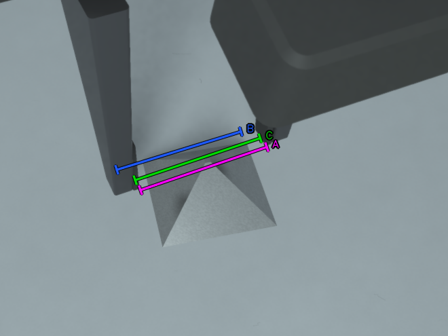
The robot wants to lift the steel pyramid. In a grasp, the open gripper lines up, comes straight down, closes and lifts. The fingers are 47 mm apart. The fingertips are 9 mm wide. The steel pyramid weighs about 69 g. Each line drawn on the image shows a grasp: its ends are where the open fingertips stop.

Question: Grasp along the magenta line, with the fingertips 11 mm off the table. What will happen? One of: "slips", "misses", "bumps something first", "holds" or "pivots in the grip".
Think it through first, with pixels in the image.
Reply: Open fingertips: [140, 190] and [266, 147]
Way in: clear.
The fingers overlap it by 5 mm from their tips.
They meet a corner or a slope.
That's too steep for friction to hold.
Answer: slips
